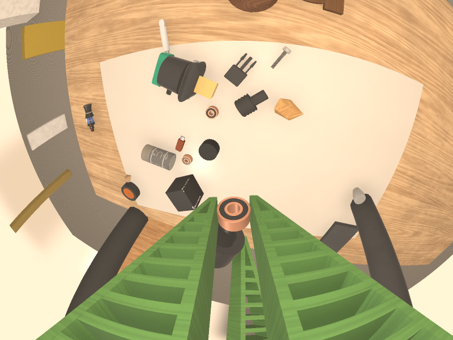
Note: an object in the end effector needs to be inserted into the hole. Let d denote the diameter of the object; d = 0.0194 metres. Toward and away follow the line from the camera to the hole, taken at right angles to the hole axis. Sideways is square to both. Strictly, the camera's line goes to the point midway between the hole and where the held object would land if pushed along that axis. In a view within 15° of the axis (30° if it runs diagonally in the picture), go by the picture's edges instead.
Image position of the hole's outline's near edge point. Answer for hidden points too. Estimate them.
(217, 245)
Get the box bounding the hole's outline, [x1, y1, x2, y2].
[209, 223, 236, 247]
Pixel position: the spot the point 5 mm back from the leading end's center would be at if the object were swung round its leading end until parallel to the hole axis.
(237, 213)
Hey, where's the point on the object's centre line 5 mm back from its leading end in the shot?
(233, 213)
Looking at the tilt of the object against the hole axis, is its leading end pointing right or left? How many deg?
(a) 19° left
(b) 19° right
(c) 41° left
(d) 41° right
b
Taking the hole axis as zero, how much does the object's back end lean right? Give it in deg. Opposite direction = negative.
-19
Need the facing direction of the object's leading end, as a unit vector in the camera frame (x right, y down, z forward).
[0.05, 0.78, 0.62]
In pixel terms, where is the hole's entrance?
(223, 235)
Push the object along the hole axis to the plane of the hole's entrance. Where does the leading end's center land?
(223, 235)
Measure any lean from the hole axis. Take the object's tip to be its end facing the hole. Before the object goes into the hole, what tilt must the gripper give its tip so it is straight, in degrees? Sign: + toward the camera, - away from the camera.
+10°
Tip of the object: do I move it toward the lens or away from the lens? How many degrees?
Toward the lens, 10°
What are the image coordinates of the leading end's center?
(234, 218)
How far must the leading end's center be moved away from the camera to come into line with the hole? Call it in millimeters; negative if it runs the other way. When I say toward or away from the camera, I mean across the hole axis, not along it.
+0.1
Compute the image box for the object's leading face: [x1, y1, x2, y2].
[218, 206, 250, 231]
